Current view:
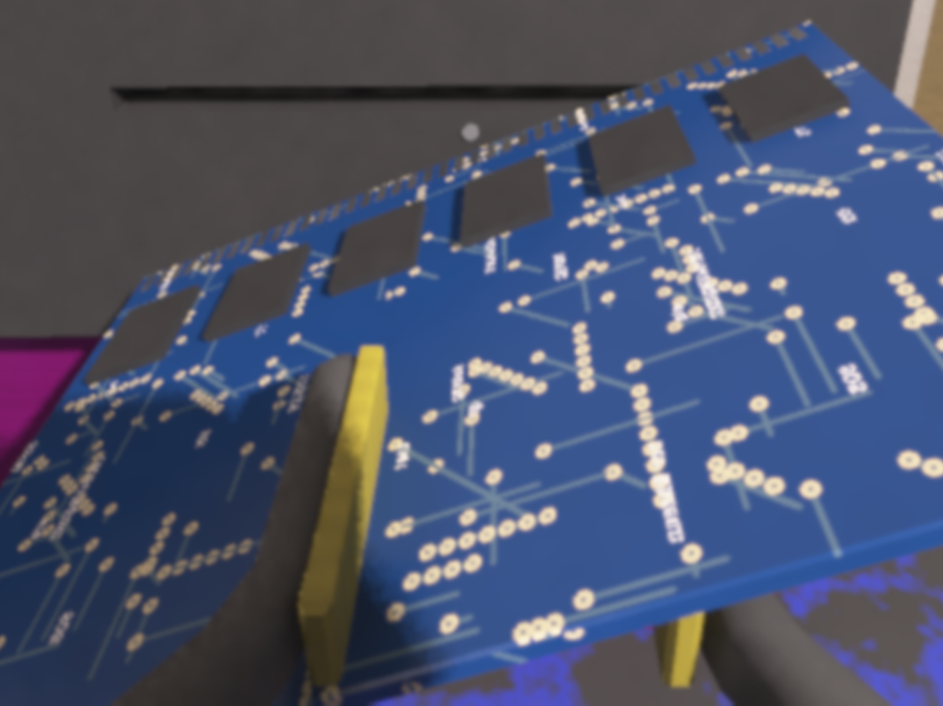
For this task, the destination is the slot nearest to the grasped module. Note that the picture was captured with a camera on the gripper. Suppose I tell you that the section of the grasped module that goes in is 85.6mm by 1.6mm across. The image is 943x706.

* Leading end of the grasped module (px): x=456, y=163
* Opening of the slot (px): x=469, y=98
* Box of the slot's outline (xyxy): [112, 83, 823, 112]
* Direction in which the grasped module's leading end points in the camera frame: [0.00, -0.42, 0.91]
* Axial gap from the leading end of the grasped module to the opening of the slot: 6.3 mm
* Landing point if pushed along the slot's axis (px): x=458, y=141
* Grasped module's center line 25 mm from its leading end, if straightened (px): x=447, y=280
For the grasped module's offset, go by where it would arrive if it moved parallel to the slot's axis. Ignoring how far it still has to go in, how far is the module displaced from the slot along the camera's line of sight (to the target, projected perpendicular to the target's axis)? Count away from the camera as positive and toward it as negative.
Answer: +5.9 mm
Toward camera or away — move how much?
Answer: 5.9 mm toward the camera.
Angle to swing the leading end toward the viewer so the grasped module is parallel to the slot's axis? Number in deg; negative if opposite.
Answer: 0
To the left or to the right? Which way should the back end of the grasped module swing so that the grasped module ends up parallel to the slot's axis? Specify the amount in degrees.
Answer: 1° right
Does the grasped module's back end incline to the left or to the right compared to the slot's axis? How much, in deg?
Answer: 1° left
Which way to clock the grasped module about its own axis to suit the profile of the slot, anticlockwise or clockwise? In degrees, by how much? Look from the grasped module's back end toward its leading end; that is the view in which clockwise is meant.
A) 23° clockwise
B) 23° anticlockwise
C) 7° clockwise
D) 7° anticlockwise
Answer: A
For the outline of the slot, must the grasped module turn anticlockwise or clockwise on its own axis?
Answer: Clockwise
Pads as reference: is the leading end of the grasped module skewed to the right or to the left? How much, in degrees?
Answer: 0°
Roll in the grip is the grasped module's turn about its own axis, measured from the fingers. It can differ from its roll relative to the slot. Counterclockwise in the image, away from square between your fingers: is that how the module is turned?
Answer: Yes
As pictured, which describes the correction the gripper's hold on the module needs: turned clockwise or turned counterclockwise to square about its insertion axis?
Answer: It needs to be turned clockwise.
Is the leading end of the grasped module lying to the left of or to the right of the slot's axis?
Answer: Left
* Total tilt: 1°
